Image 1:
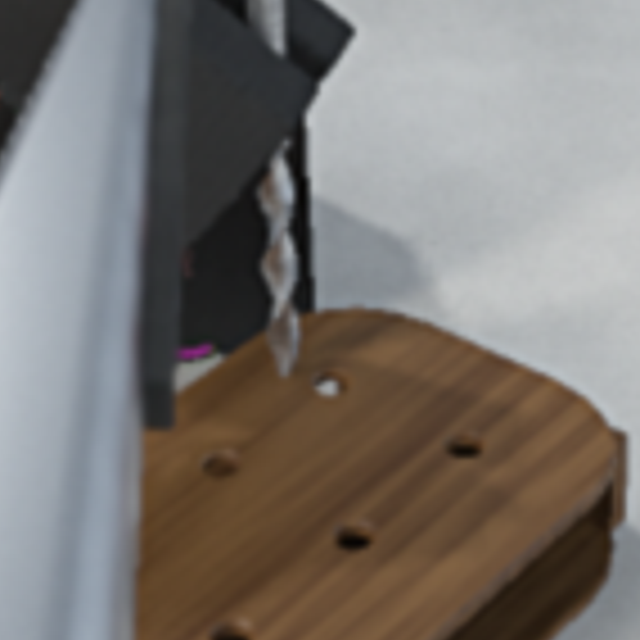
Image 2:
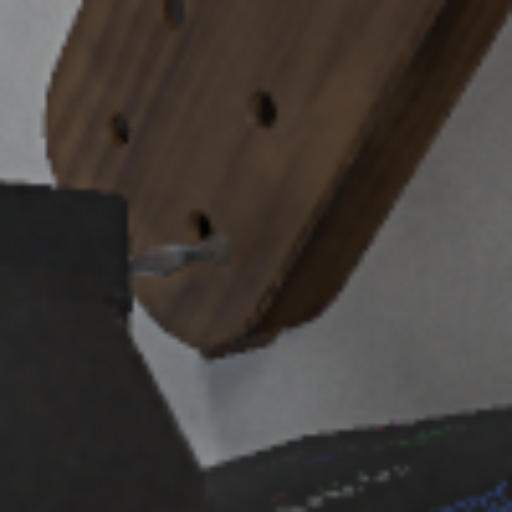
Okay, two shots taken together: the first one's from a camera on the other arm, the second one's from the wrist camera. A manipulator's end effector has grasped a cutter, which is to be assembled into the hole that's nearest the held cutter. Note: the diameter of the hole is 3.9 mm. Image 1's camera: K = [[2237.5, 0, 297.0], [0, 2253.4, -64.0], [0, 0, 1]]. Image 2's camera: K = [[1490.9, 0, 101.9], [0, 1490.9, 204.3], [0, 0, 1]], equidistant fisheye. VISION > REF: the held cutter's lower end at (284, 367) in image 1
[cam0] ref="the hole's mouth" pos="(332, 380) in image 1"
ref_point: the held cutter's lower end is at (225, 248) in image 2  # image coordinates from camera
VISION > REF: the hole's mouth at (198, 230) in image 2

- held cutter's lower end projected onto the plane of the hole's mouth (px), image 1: (285, 372)
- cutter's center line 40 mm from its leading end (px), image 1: (267, 47)
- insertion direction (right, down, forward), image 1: [0.04, 0.91, 0.42]
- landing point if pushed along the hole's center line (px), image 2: (230, 247)
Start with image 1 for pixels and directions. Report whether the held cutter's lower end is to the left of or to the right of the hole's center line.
left
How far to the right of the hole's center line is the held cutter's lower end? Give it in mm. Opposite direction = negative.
-5.2
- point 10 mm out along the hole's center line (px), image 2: (133, 241)
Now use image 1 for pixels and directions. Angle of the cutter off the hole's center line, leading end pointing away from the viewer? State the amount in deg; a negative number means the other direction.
0.0
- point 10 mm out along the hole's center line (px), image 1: (329, 304)
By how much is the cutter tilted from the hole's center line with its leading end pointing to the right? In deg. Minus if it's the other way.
0.0
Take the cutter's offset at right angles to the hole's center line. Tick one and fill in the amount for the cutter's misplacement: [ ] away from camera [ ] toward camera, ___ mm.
Away from camera, 1.9 mm
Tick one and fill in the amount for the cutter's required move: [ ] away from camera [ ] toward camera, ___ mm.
Toward camera, 1.9 mm
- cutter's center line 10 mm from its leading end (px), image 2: (159, 261)
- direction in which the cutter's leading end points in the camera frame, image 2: [0.78, -0.12, 0.61]
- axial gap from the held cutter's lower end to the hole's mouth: 0.7 mm
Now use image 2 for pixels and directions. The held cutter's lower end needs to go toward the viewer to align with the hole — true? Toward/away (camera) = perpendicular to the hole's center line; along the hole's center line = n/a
no
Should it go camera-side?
No.
